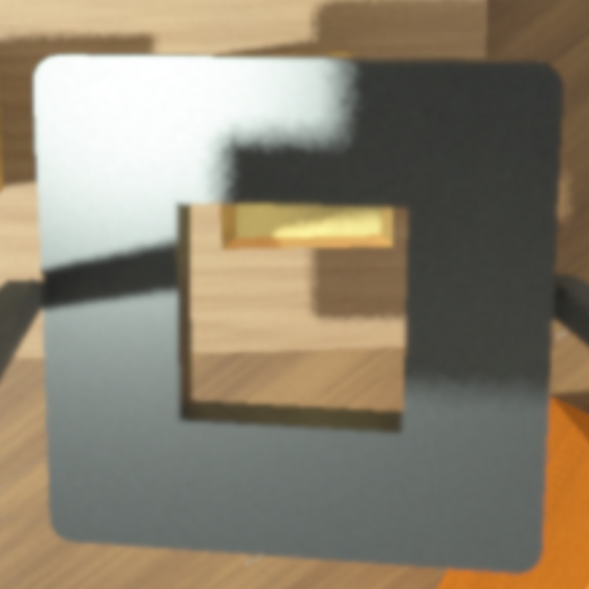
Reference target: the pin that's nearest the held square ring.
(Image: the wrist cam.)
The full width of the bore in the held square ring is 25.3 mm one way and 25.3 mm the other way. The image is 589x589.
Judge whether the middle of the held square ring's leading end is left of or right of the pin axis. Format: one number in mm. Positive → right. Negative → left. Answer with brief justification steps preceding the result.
Leading end at [298, 301], pin at [308, 164]
Gap along the axis ≈ 21.1 mm
Pushed straight on, it lands at [286, 262]
Its miss has a component of 21.8 px left
Scale that way ≈ 7.57 px/mm
Offset = 21.8 / 7.57 = 2.9 mm
=> -2.9
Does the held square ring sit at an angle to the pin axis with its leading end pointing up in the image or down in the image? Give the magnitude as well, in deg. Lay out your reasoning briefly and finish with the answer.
Leading end at [298, 301]
10 mm back along its center line: [286, 324]
If it were straight, that would be at [305, 324]
The difference has a component of 0.5 px down in the image
At about 8.96 px/mm, that's 0.5 / 8.96 = 0.1 mm
Its back end leans asin(0.1 / 10) = 1° that way, so its leading end points up in the image
=> 1 degree up
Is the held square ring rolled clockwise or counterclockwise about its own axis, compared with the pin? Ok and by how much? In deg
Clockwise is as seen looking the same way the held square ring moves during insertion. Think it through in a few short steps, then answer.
Across its leading end, its midline runs from [62, 292] to [548, 311]
Matched to the pin, that would run from [62, 295] to [548, 307]
So it's rolled about 1° clockwise
=> 1 degree clockwise
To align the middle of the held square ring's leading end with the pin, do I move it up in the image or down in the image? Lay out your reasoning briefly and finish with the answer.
Leading end at [298, 301], pin at [308, 164]
Gap along the axis ≈ 21.1 mm
Pushed straight on, it lands at [286, 262]
Its miss has a component of 97.2 px down in the image
Scale that way ≈ 7.47 px/mm
Offset = 97.2 / 7.47 = 13.0 mm
=> up
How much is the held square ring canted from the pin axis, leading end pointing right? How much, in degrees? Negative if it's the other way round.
+12
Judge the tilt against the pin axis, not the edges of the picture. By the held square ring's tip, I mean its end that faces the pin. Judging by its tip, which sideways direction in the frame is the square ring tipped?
Right
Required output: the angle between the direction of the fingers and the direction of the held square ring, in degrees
12
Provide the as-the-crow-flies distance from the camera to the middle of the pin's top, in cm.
16.2 cm
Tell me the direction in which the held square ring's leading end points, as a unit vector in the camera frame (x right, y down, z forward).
[0.15, -0.19, 0.97]
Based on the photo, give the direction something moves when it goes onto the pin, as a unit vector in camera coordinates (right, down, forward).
[-0.05, -0.18, 0.98]
